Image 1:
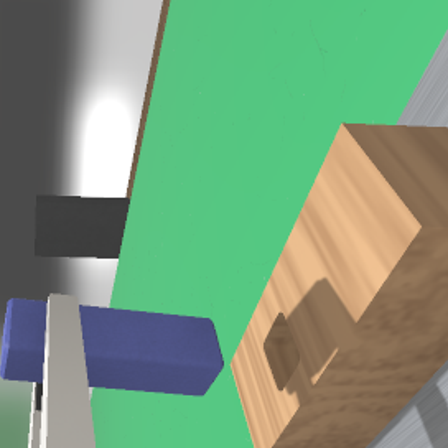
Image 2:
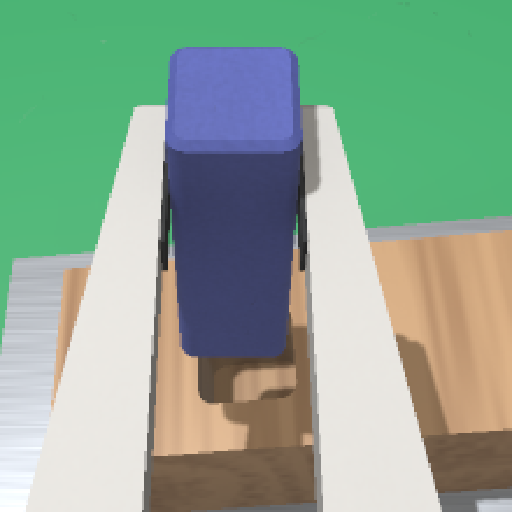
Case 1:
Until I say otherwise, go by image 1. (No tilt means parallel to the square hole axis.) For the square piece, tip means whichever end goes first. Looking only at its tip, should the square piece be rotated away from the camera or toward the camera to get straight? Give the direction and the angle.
Toward the camera, 5°
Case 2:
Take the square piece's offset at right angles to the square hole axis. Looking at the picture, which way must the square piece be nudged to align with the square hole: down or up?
Up
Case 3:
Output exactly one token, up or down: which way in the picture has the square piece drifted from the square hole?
down
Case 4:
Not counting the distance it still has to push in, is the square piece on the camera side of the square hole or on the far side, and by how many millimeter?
On the camera side, 2 mm.
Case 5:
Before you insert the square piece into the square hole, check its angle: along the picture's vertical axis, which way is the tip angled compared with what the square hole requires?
Down
